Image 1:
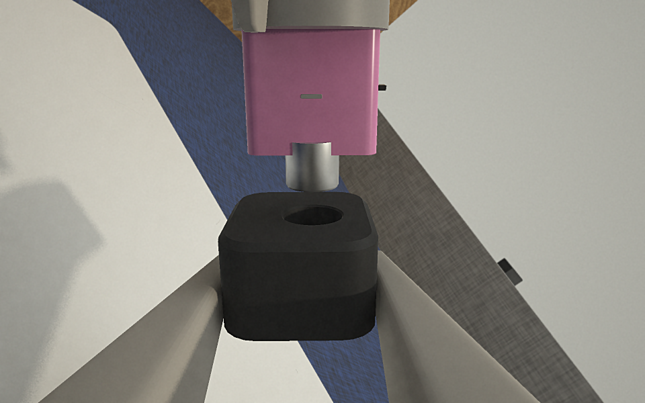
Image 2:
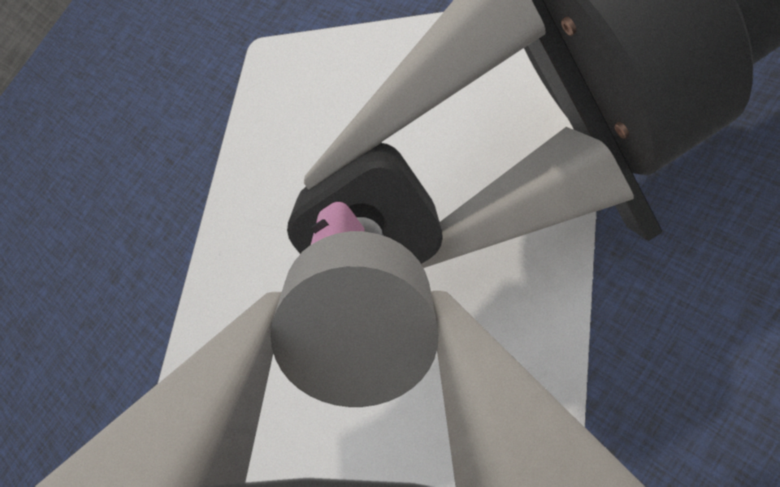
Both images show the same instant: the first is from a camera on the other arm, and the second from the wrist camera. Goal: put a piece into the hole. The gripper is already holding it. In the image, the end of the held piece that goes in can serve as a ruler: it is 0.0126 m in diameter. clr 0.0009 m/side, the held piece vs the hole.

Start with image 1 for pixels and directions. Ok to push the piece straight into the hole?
Yes. It's lined up and straight, so push it straight in.
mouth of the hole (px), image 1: [312, 214]
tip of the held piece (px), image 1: [312, 185]
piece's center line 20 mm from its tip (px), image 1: [311, 100]
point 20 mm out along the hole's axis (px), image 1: [311, 132]
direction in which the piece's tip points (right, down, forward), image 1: [0.00, 0.95, 0.30]
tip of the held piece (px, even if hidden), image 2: [360, 237]
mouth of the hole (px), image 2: [361, 227]
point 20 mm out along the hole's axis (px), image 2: [359, 256]
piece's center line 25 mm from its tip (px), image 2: [358, 278]
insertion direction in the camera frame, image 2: [-0.02, -0.41, 0.91]
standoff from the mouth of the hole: 7.4 mm
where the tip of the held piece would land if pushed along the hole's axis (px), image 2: [361, 227]
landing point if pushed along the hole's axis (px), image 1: [312, 214]
